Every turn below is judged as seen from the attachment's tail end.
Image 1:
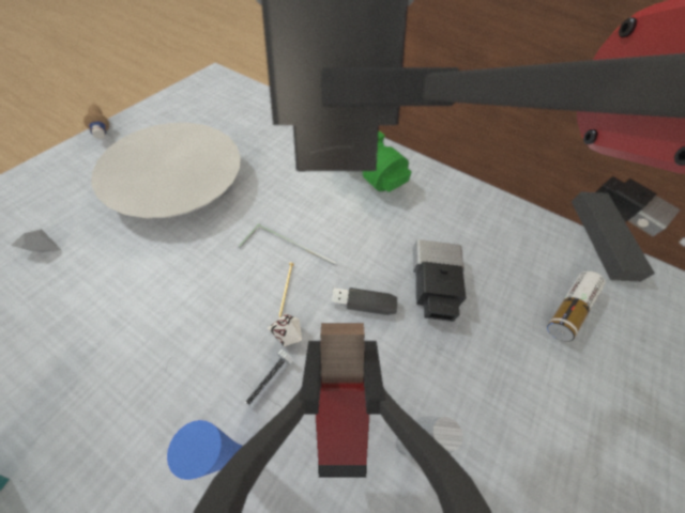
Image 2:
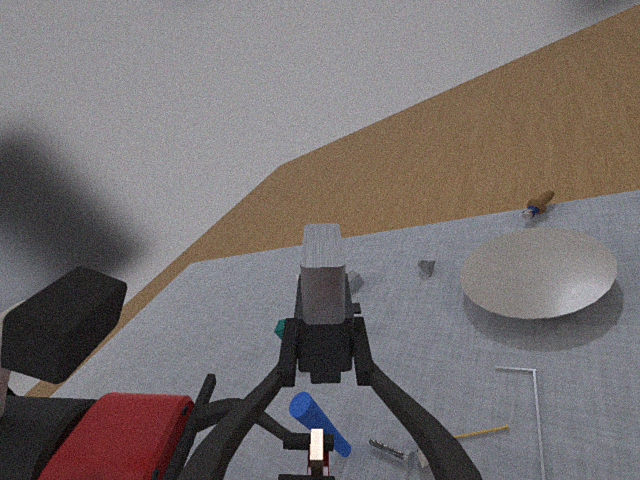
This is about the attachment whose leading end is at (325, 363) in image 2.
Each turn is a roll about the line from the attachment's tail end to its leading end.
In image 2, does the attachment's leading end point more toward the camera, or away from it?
Away

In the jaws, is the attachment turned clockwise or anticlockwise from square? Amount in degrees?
0 deg
